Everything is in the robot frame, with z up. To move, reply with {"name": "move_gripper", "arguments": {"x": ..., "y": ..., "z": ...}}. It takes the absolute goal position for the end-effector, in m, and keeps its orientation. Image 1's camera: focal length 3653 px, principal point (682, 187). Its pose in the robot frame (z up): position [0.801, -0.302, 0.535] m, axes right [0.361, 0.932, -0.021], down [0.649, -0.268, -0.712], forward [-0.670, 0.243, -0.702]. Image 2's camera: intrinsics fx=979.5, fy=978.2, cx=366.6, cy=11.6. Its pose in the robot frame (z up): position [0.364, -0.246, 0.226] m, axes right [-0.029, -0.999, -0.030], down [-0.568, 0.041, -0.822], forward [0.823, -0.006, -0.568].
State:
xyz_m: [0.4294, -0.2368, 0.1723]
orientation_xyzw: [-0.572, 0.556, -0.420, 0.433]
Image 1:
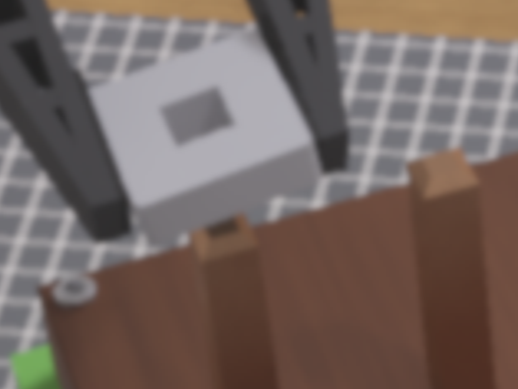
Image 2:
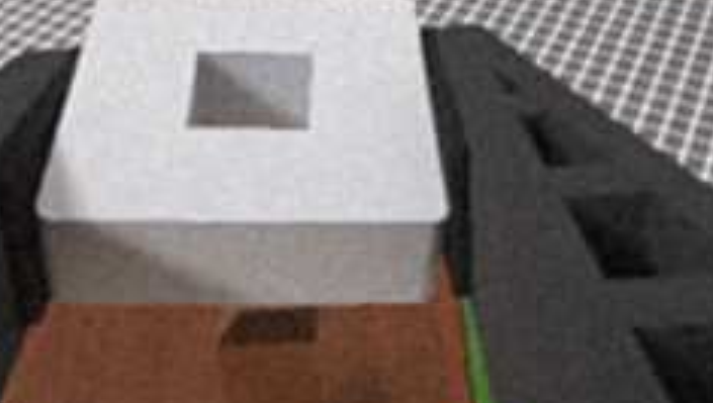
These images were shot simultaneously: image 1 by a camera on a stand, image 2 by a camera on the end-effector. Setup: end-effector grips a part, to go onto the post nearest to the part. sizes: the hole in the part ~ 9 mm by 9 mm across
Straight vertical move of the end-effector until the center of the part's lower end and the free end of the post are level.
{"name": "move_gripper", "arguments": {"x": 0.4294, "y": -0.2368, "z": 0.1583}}

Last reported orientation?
[-0.572, 0.556, -0.420, 0.433]
